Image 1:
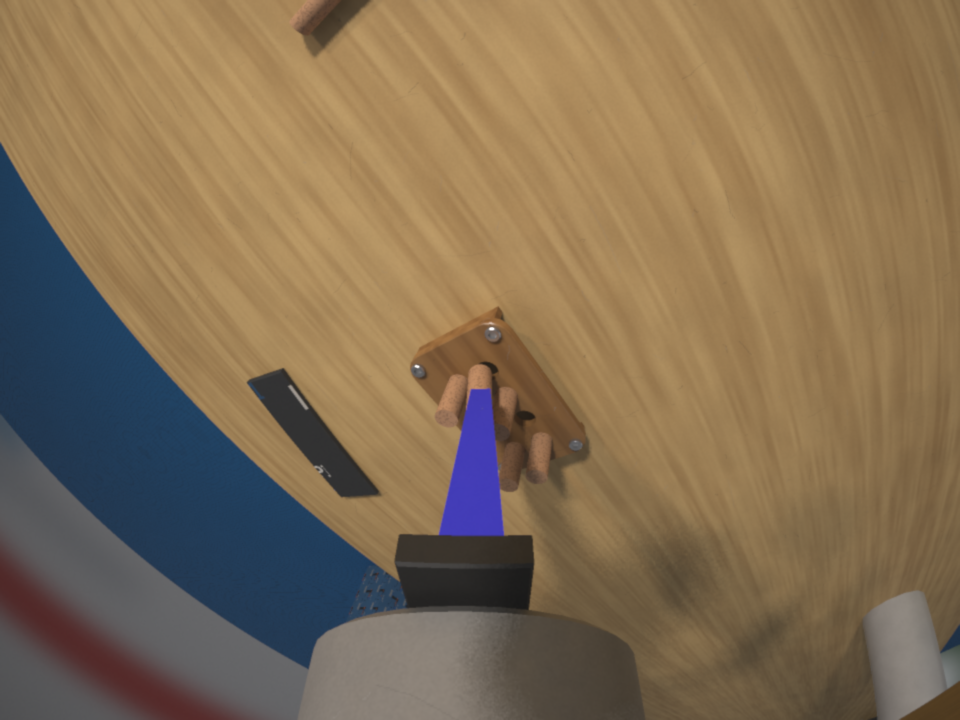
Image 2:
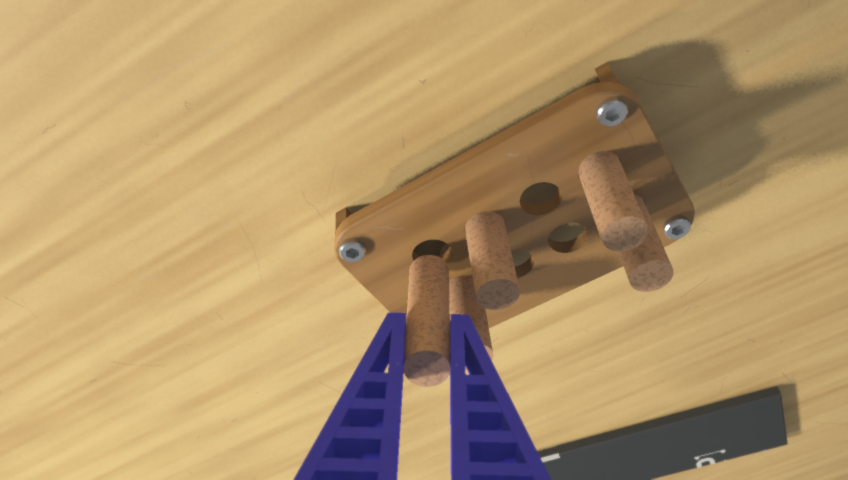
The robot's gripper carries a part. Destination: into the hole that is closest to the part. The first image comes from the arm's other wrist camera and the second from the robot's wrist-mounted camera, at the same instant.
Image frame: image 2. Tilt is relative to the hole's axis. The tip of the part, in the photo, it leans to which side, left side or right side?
right
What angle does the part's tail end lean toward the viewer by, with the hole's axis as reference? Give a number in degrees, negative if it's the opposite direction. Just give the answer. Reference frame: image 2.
11
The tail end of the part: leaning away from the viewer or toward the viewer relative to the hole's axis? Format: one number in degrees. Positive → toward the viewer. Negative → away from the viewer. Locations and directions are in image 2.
11
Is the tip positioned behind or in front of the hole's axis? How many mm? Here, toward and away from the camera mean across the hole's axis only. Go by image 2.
Behind, 2.0 mm
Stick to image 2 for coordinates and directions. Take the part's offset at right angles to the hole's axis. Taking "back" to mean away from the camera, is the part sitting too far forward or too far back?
too far back
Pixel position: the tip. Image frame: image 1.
[480, 374]
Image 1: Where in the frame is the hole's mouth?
[487, 371]
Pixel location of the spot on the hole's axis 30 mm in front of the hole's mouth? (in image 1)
[470, 423]
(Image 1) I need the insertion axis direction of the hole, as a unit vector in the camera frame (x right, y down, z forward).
[0.20, -0.58, 0.79]
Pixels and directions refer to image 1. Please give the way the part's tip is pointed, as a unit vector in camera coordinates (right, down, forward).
[0.02, -0.51, 0.86]
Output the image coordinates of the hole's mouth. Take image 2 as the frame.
[432, 254]
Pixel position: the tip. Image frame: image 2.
[429, 271]
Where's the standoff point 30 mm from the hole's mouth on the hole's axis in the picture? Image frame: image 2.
[443, 354]
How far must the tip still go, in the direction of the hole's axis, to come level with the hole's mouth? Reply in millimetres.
3.5 mm
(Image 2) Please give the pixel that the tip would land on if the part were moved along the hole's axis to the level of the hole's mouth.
[428, 261]
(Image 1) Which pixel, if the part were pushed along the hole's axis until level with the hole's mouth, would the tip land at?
[481, 368]
